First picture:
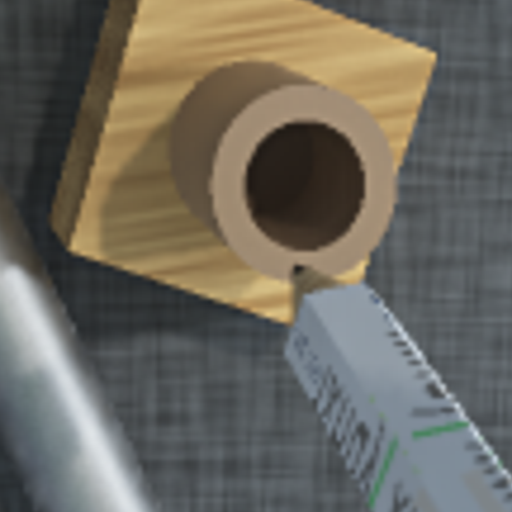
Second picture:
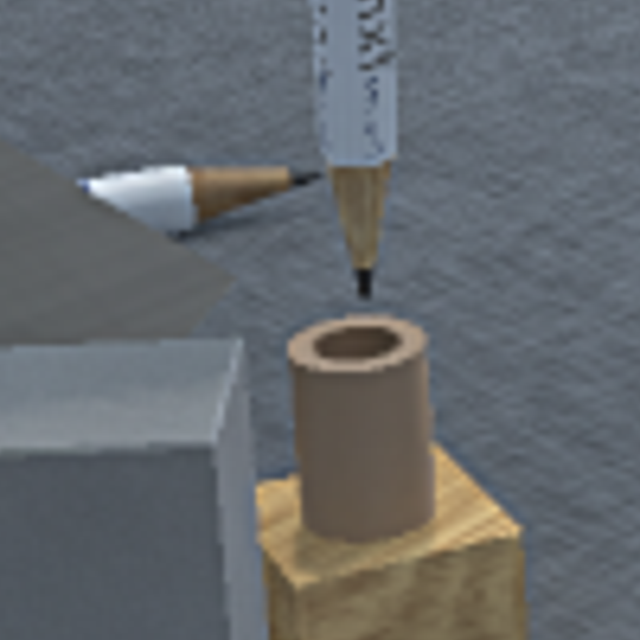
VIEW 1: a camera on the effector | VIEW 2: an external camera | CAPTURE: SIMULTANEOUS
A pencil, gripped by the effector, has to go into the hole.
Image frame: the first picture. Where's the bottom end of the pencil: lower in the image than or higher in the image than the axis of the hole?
Lower
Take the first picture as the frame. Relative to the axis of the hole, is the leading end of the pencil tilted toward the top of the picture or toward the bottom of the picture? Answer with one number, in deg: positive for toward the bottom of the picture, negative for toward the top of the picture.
-5
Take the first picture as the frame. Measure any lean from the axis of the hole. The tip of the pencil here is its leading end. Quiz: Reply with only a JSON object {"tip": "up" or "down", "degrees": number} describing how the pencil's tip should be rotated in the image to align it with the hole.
{"tip": "down", "degrees": 5}
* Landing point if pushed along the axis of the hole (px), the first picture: (277, 252)
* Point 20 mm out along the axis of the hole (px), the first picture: (354, 219)
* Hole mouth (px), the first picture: (305, 186)
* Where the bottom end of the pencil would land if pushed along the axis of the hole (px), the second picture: (369, 361)
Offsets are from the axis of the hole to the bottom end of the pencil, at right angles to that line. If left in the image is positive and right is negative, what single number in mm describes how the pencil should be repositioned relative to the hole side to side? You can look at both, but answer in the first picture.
-3.0 mm
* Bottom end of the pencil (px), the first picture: (297, 269)
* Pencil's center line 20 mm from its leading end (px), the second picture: (359, 164)
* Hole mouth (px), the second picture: (356, 343)
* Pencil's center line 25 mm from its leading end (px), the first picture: (349, 350)
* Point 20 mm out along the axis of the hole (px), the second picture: (346, 205)
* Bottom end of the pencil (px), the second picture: (365, 299)
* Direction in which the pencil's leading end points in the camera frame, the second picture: [0.01, 0.94, 0.35]
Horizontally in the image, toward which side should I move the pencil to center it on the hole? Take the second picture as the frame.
The left.
